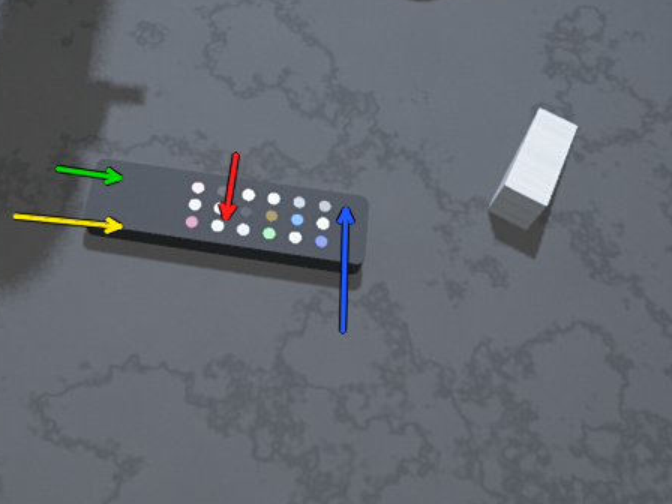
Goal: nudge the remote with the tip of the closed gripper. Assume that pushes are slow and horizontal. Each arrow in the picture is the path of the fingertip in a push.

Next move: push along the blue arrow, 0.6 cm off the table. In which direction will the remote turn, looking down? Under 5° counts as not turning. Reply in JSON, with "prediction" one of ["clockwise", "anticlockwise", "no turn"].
{"prediction": "anticlockwise"}
